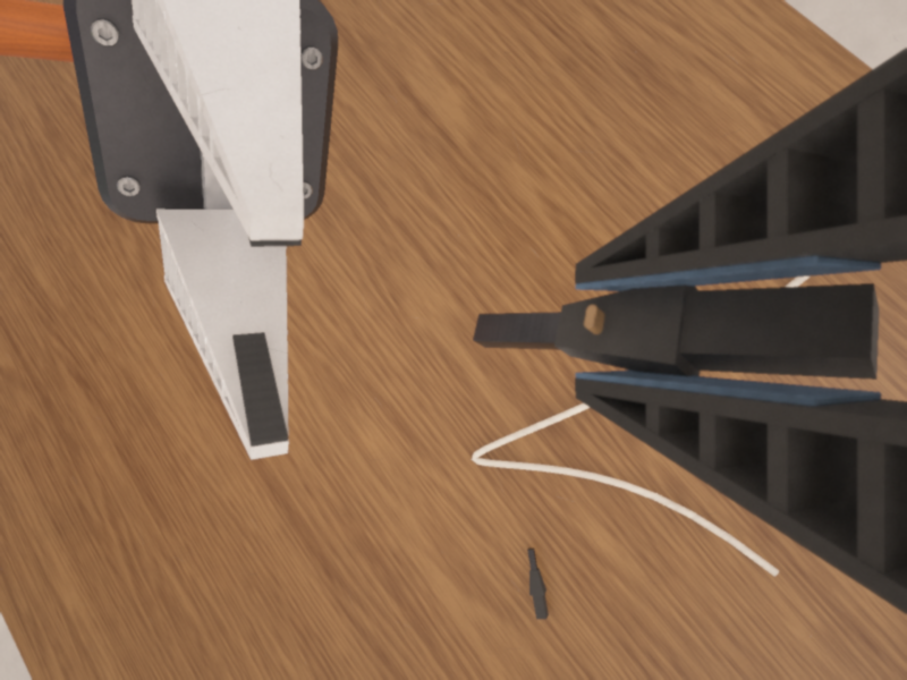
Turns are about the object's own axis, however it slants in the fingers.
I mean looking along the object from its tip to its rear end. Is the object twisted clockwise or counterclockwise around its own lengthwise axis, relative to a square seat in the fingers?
Counterclockwise
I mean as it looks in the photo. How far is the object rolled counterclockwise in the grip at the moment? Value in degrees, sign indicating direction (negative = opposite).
-20
